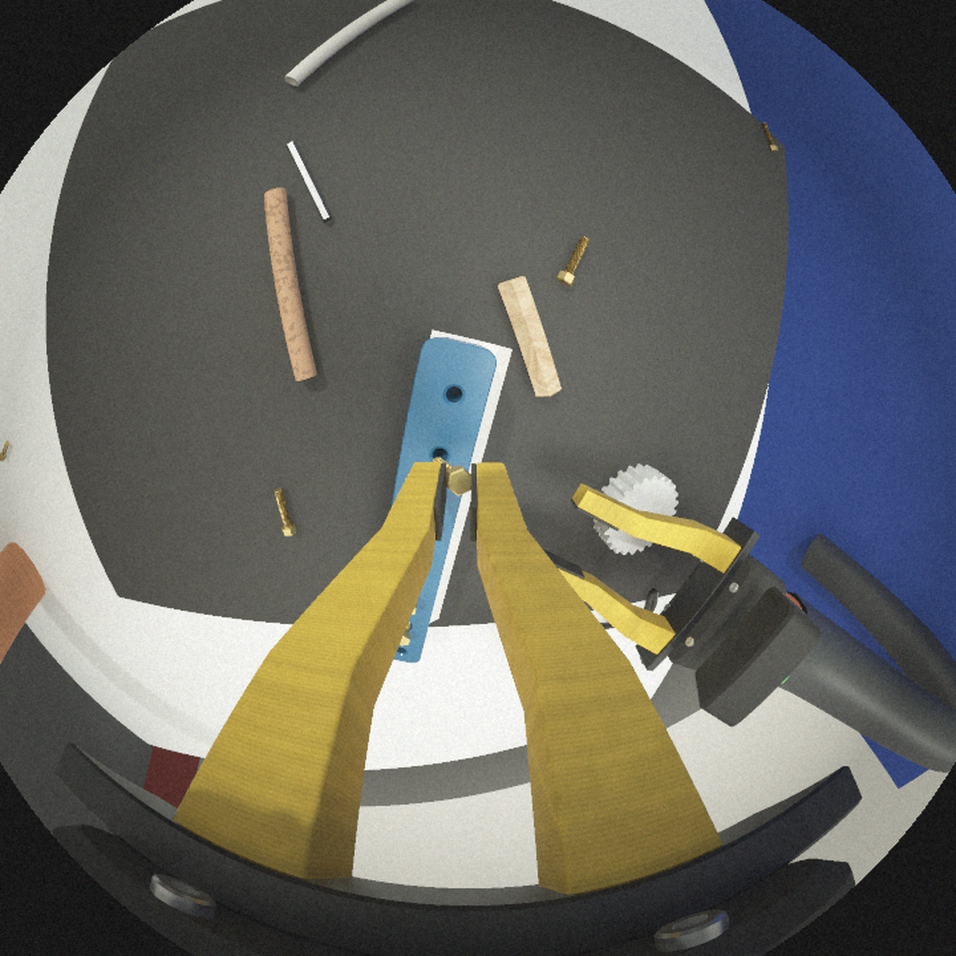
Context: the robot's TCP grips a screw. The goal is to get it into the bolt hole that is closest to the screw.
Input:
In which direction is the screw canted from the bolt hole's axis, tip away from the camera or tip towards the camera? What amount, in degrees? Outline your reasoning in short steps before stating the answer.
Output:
Tip at [437, 463]
20 mm back along its center line: [457, 479]
If it were straight, that would be at [430, 491]
The difference has a component of 16.2 px towards the camera
At about 3.59 px/mm, that's 16.2 / 3.59 = 4.5 mm
Its back end leans asin(4.5 / 20) = 13° that way, so its tip points away from the camera
=> Away, 13°
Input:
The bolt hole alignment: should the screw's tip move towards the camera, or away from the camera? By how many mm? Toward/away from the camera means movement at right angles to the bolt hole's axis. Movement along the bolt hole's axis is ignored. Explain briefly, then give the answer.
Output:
Tip at [437, 463], bolt hole at [439, 456]
Gap along the axis ≈ 8.4 mm
Pushed straight in, it lands at [439, 454]
Its miss has a component of 2.0 px towards the camera
Scale that way ≈ 2.86 px/mm
Offset = 2.0 / 2.86 = 0.7 mm
=> Away, 0.7 mm
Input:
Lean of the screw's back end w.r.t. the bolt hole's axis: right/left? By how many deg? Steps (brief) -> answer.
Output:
Tip at [437, 463]
20 mm back along its center line: [457, 479]
If it were straight, that would be at [430, 491]
The difference has a component of 23.1 px right
At about 3.96 px/mm, that's 23.1 / 3.96 = 5.8 mm
Its back end leans asin(5.8 / 20) = 17° that way, so its tip points left
=> Right, 17°
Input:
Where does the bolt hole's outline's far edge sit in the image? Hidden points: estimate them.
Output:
[437, 463]
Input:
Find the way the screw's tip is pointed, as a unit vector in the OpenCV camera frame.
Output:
[-0.36, -0.24, 0.90]
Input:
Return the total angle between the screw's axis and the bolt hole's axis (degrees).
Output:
22°
